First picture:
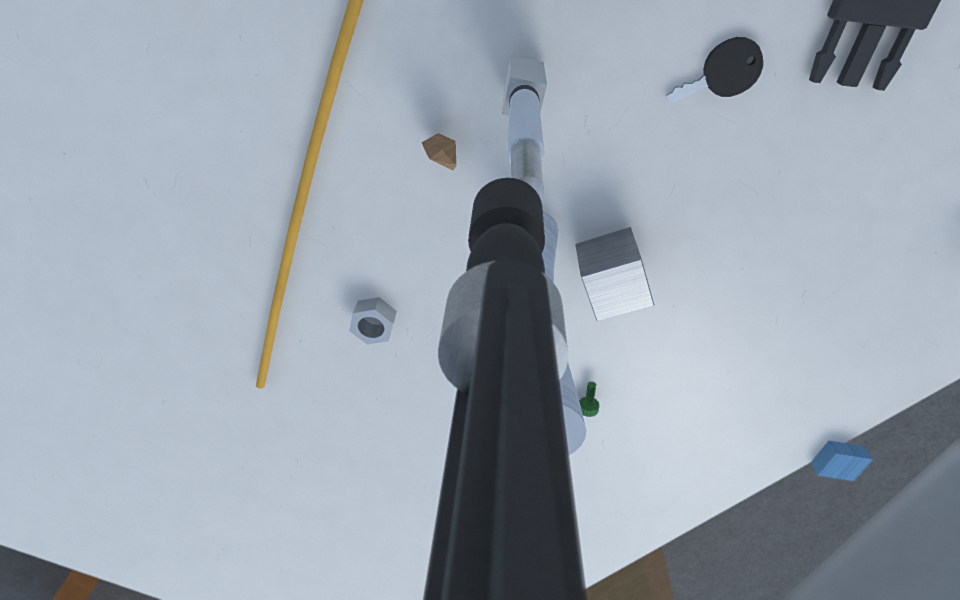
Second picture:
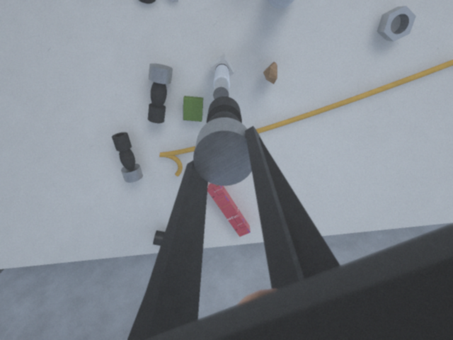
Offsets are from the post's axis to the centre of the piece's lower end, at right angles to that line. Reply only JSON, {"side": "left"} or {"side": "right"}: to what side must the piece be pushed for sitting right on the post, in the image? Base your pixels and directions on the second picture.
{"side": "left"}
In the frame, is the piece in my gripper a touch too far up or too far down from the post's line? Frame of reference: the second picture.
down
